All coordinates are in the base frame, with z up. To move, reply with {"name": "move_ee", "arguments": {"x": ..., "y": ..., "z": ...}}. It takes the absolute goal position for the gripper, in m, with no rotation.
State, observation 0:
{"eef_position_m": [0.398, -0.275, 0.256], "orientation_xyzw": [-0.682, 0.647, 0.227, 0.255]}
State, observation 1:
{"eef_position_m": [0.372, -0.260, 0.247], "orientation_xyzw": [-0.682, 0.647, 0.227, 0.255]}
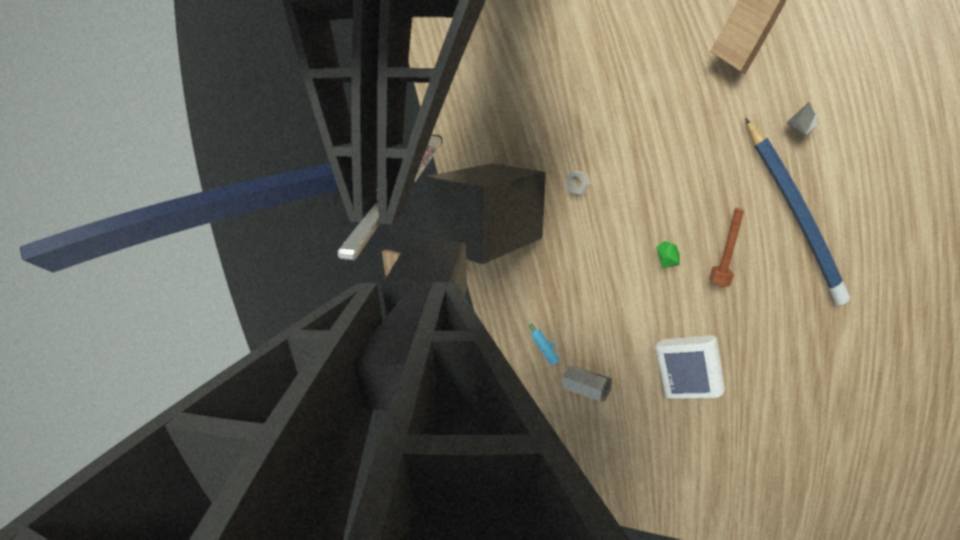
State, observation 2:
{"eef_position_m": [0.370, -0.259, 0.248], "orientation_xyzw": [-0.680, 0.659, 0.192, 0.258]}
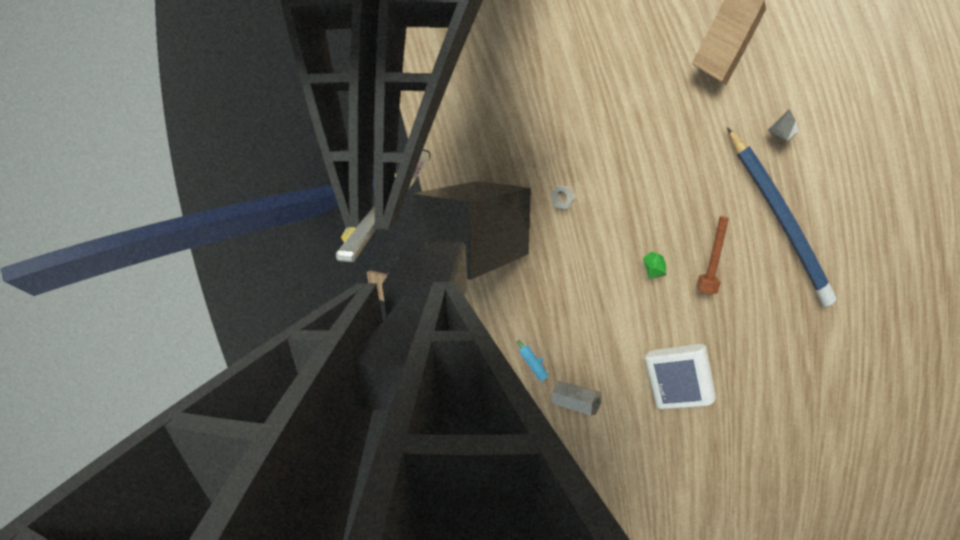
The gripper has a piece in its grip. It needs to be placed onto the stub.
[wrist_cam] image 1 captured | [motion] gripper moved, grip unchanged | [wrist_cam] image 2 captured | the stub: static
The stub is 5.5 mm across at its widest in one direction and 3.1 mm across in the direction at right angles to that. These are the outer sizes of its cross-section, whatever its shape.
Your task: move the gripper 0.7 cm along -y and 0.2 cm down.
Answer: {"name": "move_ee", "arguments": {"x": 0.370, "y": -0.266, "z": 0.246}}
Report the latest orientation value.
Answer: [-0.680, 0.659, 0.192, 0.258]
